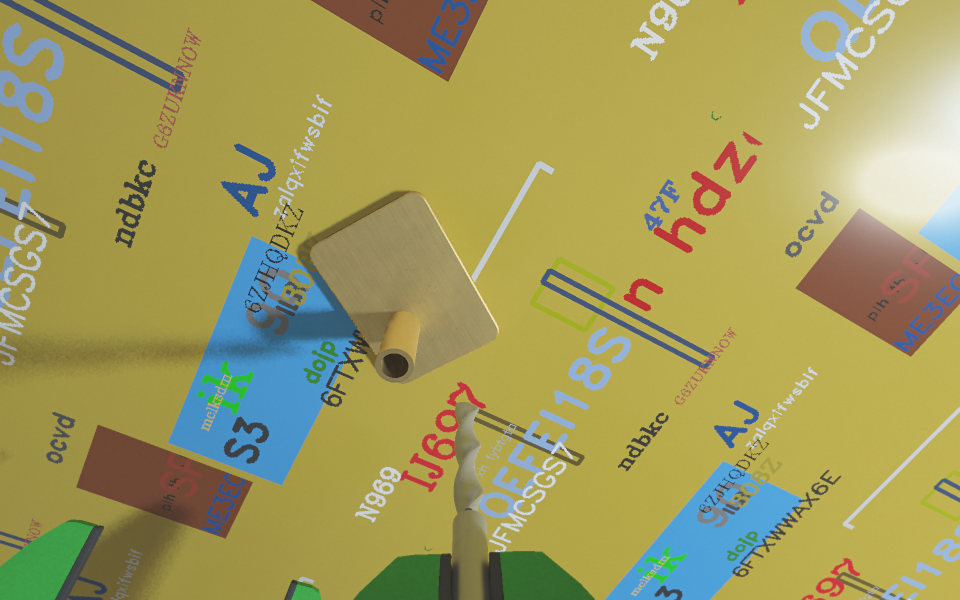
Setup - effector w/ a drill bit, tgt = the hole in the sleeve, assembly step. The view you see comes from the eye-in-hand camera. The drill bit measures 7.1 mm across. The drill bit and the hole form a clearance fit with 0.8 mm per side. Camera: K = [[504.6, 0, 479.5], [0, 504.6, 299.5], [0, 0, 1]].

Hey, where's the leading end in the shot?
[467, 407]
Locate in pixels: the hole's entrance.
[394, 365]
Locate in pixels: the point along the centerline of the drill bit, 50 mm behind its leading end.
[469, 535]
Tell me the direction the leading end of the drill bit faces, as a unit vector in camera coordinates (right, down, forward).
[-0.03, -0.32, 0.95]
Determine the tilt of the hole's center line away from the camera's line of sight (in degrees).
29 deg
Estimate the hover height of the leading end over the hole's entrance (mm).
12 mm
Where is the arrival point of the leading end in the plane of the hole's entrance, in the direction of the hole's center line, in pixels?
[466, 386]
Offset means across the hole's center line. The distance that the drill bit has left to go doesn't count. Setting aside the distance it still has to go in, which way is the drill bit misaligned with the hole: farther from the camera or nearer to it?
Farther
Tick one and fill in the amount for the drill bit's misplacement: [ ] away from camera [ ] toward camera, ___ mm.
Away from camera, 6 mm
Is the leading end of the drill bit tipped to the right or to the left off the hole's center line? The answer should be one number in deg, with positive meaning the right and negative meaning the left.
+1
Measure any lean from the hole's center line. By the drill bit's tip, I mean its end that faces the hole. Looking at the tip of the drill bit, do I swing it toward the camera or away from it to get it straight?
Toward
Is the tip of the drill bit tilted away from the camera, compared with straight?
Yes
